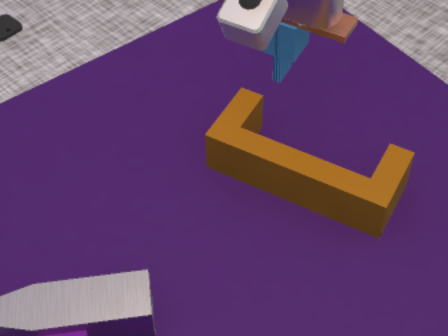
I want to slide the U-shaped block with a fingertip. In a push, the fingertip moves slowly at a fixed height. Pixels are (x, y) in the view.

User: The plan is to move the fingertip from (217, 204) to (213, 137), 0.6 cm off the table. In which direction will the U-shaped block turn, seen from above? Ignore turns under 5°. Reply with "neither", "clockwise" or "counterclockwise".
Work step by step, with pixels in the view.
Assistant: In the view, it goes mostly up.
The center of mass is at (302, 168). Projected to the push's height, it's at (301, 178).
The push's line passes left of the center of mass.
Pushing up, left of the center of mass, turns it clockwise.
Answer: clockwise
